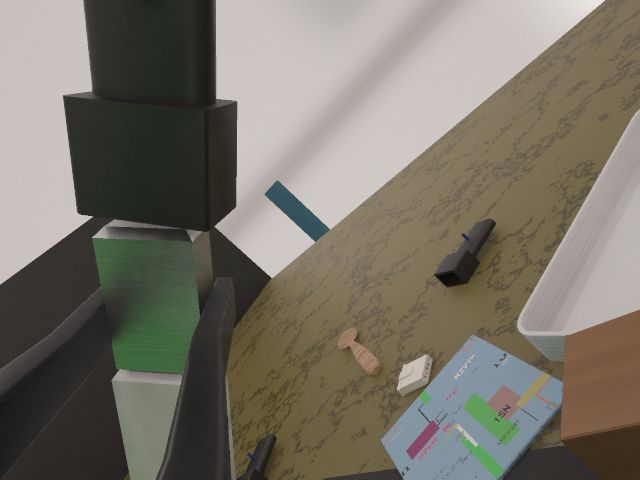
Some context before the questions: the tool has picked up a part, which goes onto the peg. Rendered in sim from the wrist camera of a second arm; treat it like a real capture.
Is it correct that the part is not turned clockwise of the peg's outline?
No
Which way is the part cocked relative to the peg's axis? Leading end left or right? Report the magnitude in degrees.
4° left
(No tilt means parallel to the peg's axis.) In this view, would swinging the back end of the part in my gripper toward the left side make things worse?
No
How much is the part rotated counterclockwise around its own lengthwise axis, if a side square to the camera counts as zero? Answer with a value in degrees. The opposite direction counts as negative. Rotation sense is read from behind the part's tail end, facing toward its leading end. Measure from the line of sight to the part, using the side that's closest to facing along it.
-28
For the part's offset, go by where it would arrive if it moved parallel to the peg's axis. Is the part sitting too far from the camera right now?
No
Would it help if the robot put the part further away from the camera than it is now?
Yes
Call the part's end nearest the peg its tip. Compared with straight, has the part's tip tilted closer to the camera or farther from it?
Farther from the camera.
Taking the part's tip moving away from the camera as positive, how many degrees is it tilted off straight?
2°
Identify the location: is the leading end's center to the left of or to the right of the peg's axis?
right
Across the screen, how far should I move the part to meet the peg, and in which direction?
2.3 mm to the left
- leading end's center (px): [160, 210]
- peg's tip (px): [151, 222]
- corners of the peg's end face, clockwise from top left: [104, 226], [119, 216], [196, 219], [185, 229]
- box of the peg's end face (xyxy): [104, 216, 196, 229]
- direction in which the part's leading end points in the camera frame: [-0.07, 0.92, 0.38]
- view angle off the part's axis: 71°
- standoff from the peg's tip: 3.0 mm
